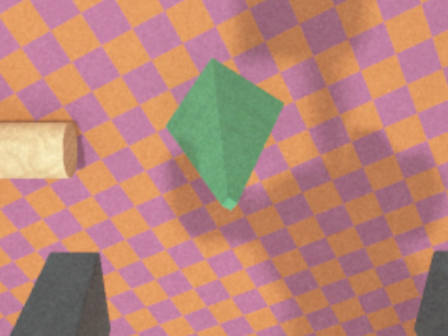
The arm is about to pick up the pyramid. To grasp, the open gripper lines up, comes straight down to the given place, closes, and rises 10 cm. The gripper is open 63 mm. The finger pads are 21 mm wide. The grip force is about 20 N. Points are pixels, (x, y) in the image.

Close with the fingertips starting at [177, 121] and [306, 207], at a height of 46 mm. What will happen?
It's held firmly, and lifts cleanly.
